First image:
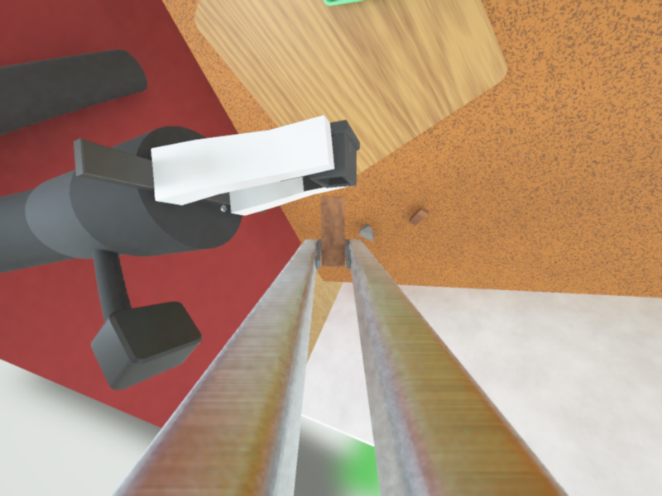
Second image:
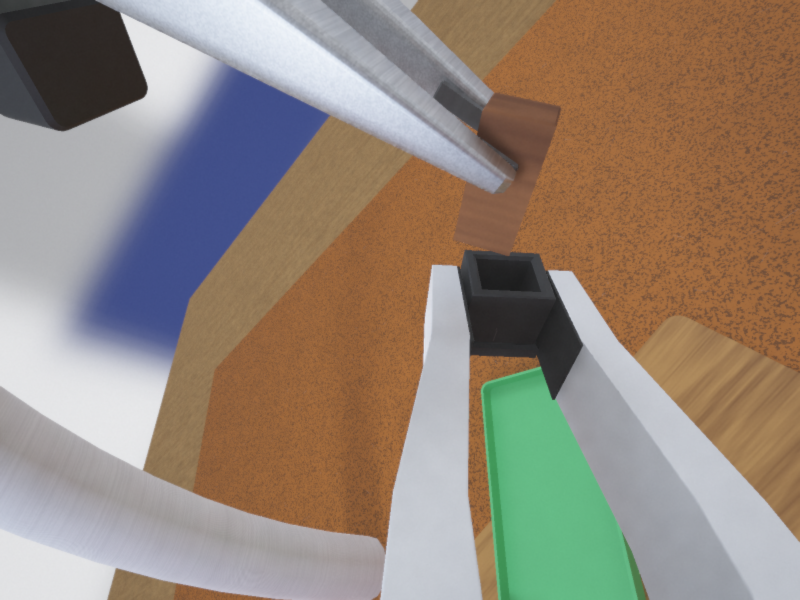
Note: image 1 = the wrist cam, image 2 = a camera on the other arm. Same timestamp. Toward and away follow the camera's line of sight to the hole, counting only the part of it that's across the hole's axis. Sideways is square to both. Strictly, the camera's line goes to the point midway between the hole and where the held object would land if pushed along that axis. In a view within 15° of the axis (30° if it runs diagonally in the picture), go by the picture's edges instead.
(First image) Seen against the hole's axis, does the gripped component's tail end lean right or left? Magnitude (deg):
1° right
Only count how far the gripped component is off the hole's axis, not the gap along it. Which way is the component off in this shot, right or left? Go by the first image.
It's off to the left.
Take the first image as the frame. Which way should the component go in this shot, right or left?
It should go right.
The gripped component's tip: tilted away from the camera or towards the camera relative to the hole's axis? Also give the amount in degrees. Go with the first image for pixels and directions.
1° towards
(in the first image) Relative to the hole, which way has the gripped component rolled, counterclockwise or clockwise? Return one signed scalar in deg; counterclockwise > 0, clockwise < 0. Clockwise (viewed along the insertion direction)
-21
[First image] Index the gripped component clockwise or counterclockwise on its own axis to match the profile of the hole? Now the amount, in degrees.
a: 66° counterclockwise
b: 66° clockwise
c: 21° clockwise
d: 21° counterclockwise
d
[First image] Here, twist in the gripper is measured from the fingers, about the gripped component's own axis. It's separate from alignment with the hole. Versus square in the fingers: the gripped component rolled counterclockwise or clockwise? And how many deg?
0°
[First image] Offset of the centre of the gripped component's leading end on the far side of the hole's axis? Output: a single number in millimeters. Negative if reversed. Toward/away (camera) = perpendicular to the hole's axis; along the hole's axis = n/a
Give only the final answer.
-8.6
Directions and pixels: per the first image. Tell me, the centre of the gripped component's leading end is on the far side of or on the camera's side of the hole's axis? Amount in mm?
8.6 mm to the camera's side
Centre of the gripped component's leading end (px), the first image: (332, 198)
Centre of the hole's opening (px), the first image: (334, 182)
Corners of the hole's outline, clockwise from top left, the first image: (317, 179), (340, 177), (350, 185), (328, 187)
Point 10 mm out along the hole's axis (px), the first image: (334, 201)
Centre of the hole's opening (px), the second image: (508, 272)
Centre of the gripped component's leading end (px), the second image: (485, 237)
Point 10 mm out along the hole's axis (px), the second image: (518, 244)
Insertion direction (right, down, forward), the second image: [-0.05, 0.69, 0.72]
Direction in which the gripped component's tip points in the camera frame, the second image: [-0.08, 0.69, 0.72]
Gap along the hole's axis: 10.2 mm
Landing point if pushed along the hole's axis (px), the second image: (477, 266)
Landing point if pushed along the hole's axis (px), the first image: (332, 178)
